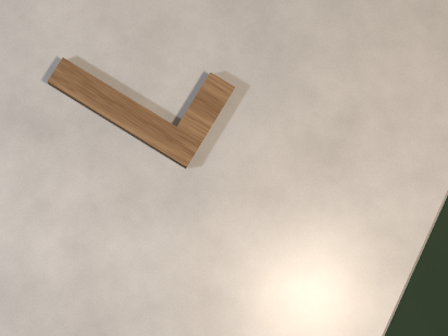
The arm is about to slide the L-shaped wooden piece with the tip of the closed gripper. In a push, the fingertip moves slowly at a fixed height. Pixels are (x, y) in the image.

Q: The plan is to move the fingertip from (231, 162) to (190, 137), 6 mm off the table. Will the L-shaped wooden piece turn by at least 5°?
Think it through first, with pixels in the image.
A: In the image, it goes mostly left.
The center of mass is at (147, 111).
The push's line passes through the center of mass.
Pushing left, through the center of mass, slides it with almost no turn.
Answer: No.
